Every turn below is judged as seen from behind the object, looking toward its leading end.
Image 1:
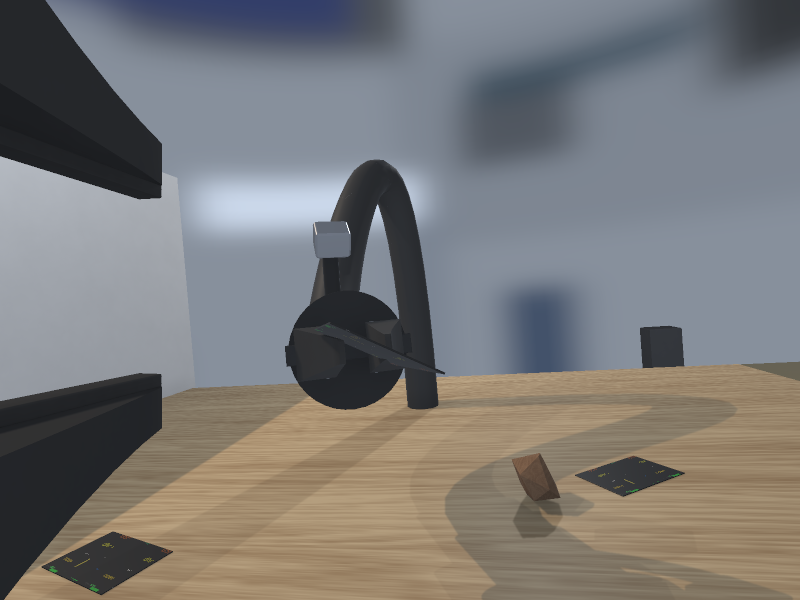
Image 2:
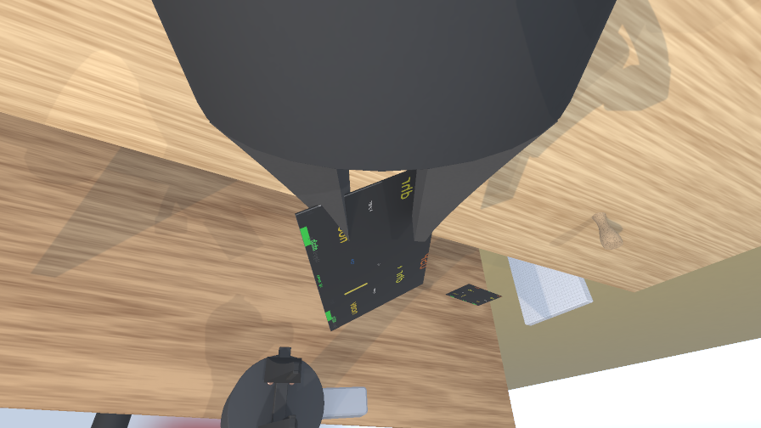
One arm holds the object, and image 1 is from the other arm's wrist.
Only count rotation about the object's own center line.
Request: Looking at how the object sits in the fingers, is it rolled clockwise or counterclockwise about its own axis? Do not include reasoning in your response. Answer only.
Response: counterclockwise
